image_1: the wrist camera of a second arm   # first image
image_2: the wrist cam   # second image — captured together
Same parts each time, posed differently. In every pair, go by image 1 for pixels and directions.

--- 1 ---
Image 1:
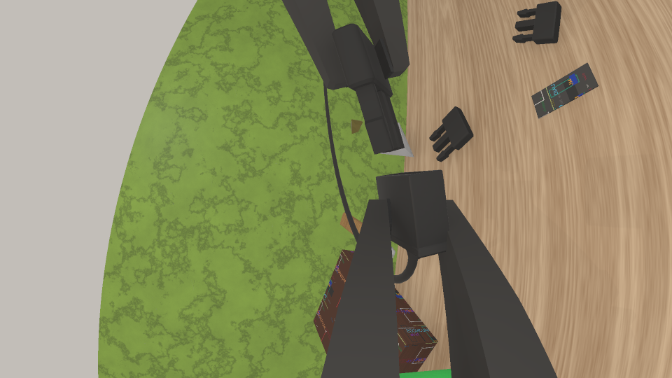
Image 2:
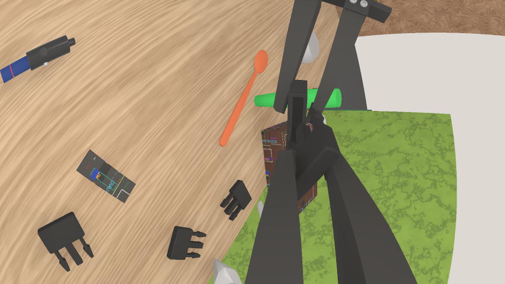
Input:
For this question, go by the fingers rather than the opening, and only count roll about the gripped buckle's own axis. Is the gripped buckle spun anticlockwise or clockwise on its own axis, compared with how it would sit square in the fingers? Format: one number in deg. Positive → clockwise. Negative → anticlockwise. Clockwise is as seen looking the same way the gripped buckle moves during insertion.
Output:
29

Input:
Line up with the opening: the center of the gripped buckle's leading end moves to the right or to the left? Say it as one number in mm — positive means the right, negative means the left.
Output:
3.5

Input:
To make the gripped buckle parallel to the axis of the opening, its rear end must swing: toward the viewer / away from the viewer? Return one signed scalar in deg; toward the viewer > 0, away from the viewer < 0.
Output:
-2

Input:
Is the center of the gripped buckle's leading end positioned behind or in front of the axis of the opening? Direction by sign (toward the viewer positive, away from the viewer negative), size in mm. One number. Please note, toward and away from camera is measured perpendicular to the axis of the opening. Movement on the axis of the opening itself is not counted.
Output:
2.3

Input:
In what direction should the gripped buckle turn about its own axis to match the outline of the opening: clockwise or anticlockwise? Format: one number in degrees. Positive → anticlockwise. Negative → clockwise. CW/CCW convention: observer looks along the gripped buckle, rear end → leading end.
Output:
29
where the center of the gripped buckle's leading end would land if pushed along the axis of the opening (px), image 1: (395, 175)

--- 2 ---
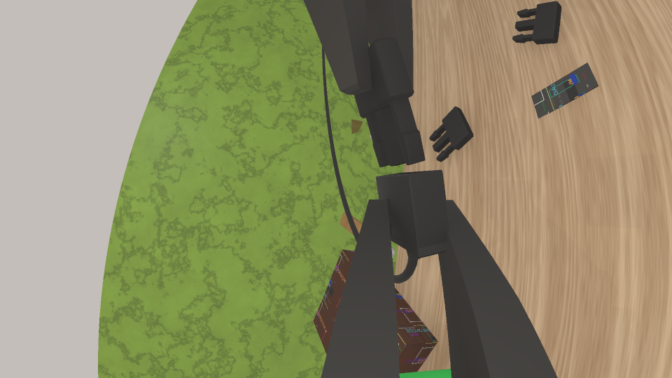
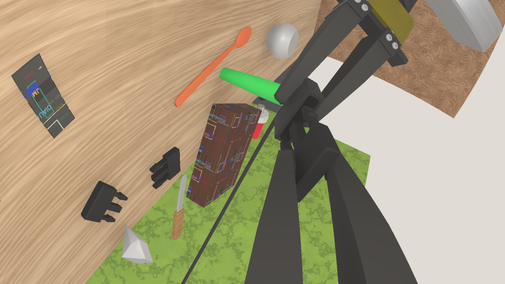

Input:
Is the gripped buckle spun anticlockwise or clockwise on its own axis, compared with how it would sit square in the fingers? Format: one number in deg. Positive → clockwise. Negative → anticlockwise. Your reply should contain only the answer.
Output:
27

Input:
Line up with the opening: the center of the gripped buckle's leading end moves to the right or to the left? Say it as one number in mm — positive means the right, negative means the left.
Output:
1.0

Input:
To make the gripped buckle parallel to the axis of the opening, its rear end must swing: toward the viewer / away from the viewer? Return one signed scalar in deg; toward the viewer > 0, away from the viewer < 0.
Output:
-4

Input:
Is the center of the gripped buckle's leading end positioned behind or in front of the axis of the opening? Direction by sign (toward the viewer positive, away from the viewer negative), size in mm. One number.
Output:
-3.3

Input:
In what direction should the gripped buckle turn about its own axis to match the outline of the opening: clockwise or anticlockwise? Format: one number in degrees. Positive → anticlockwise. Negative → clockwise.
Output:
-4
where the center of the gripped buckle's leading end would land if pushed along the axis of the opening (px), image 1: (401, 173)

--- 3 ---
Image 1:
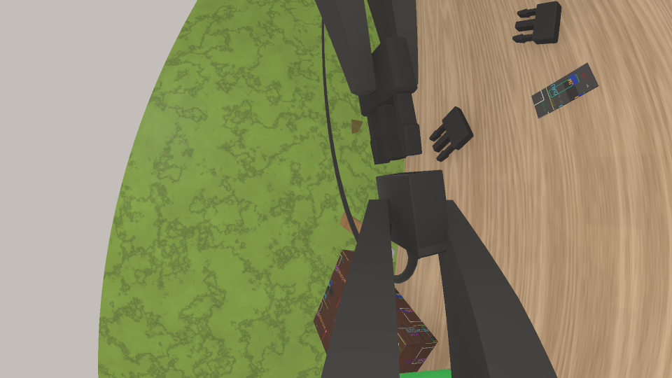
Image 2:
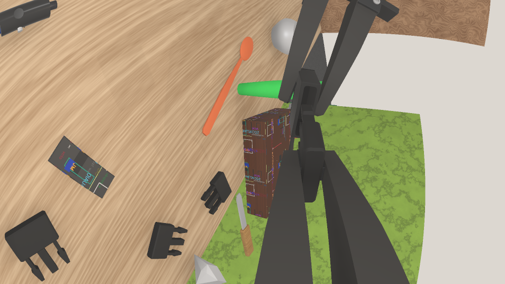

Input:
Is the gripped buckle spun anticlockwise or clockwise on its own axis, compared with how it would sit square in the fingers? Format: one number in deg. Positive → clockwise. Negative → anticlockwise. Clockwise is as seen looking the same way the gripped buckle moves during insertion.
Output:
0

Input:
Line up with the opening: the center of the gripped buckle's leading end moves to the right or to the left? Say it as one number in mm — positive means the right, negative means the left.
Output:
2.4

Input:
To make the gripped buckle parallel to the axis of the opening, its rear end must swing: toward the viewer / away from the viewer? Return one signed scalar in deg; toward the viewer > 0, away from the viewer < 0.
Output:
2

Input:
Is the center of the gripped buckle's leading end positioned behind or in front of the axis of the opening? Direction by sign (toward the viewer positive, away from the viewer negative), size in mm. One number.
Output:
-6.0

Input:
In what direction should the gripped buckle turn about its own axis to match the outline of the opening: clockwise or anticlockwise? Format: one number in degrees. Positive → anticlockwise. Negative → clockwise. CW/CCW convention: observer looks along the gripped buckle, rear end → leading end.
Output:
-7
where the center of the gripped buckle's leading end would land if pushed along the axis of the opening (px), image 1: (398, 173)

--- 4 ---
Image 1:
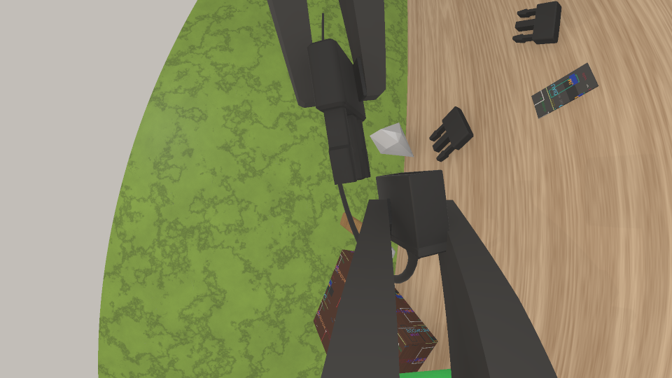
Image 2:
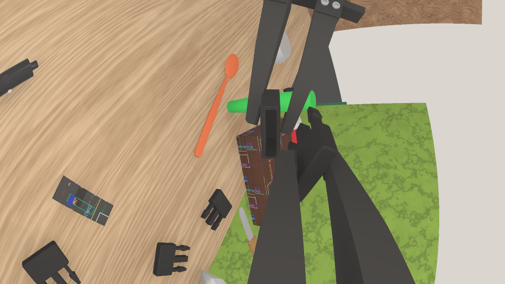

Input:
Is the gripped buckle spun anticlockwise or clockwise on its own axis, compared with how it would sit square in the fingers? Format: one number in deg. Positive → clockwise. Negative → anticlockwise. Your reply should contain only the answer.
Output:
23

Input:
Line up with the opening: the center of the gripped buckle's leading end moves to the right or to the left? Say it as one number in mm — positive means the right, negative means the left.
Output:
17.7

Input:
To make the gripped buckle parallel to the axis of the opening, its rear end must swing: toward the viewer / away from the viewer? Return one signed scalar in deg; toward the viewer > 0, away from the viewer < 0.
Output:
0

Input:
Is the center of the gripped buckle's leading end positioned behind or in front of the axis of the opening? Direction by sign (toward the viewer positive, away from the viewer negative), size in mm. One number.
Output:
10.5

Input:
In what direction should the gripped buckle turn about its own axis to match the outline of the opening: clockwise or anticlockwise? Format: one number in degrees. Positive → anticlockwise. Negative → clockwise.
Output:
23
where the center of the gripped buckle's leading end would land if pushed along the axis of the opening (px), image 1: (355, 181)
